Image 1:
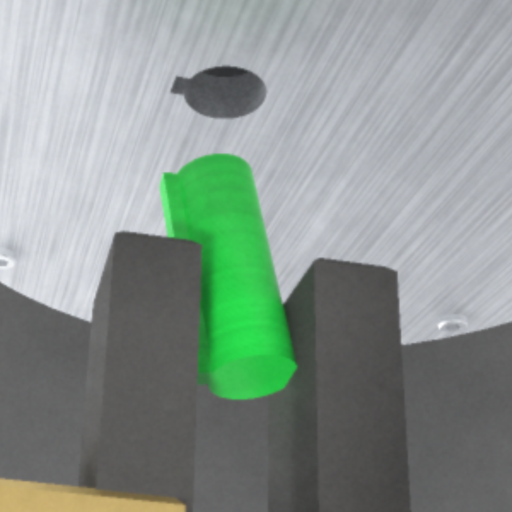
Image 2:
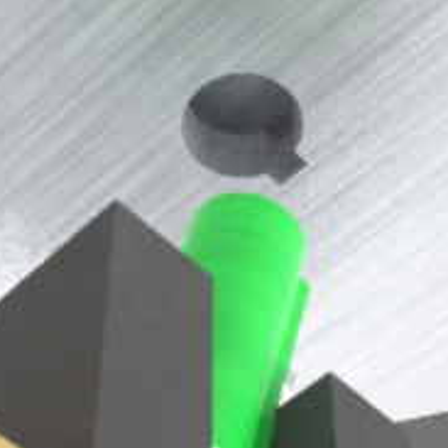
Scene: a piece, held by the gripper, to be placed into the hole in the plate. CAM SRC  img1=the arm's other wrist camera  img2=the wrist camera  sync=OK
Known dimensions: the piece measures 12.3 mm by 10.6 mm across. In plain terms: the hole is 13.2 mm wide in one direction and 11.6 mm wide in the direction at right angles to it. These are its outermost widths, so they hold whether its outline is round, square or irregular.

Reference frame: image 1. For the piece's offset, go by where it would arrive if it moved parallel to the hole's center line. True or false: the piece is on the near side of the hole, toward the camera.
True
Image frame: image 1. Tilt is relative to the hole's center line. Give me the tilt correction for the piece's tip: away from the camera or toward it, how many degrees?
Toward the camera, 6°
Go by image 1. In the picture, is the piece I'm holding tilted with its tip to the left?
Yes
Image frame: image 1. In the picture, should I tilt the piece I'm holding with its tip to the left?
No
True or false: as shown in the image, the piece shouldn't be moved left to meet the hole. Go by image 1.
True
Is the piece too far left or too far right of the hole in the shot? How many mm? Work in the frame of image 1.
Left, 1 mm
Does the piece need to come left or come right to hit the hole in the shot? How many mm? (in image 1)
Right, 1 mm
